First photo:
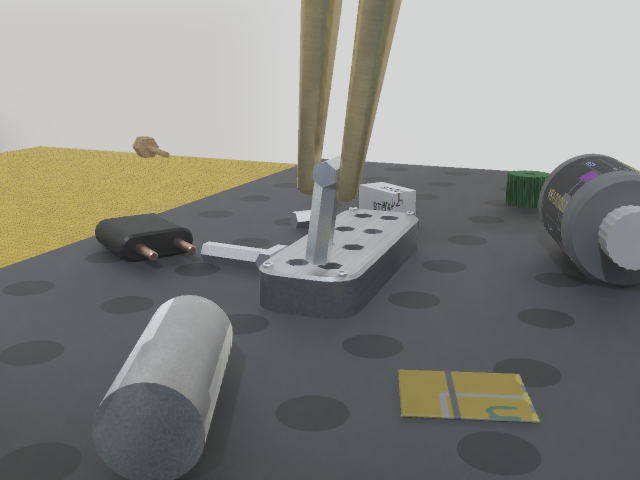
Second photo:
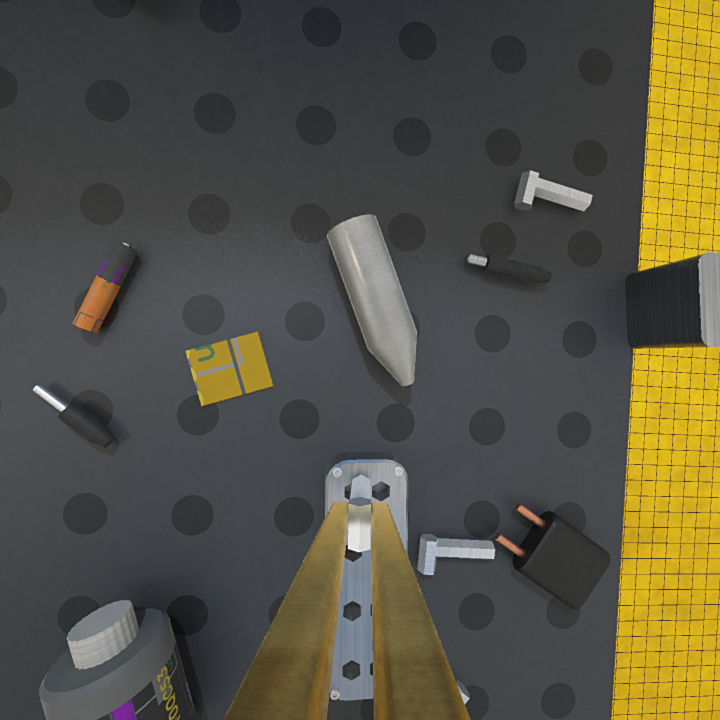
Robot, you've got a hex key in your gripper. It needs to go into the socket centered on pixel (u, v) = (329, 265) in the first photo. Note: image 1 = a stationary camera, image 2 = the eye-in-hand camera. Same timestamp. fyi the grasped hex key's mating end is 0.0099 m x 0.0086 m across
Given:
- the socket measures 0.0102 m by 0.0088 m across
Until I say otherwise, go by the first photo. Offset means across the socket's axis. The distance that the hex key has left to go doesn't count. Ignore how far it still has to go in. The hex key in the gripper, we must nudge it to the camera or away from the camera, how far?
Away from the camera, 3.1 mm.
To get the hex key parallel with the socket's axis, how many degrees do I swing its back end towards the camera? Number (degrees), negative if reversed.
-3
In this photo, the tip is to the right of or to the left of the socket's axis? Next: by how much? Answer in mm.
4.8 mm left
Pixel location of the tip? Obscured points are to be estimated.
(317, 261)
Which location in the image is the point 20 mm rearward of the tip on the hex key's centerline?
(323, 211)
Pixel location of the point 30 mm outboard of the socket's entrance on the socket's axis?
(330, 189)
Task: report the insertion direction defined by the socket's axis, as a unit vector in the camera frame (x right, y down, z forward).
[0.00, 0.97, 0.26]
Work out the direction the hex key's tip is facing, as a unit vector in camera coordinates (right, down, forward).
[-0.11, 0.95, 0.30]
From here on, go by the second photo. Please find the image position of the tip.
(361, 484)
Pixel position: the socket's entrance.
(353, 492)
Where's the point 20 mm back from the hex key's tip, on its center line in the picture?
(360, 499)
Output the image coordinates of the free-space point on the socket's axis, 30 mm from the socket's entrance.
(359, 518)
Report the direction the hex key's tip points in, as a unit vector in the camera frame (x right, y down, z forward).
[0.02, 0.00, 1.00]
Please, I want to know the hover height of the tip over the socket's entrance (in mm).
2.6
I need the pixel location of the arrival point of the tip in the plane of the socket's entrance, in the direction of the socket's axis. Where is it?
(360, 482)
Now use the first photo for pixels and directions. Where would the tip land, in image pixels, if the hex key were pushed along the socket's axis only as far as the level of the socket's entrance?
(317, 268)
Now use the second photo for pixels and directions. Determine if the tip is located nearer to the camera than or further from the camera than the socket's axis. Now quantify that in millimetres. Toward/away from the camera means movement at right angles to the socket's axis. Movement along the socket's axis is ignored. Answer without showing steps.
3.4 mm nearer
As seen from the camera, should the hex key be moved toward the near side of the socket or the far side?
far
